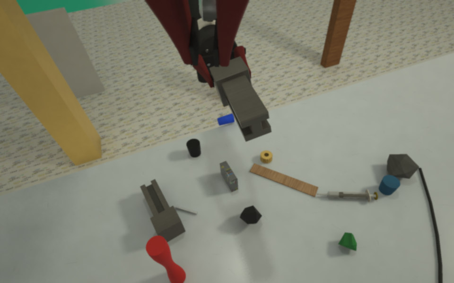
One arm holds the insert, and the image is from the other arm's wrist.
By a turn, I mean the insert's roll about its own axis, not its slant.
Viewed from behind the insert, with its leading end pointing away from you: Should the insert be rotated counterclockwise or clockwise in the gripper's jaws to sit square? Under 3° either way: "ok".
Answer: Counterclockwise
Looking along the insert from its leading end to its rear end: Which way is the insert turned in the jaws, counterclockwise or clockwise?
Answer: Counterclockwise
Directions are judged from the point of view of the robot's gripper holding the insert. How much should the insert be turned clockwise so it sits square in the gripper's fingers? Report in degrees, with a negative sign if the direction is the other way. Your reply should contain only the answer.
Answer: -10
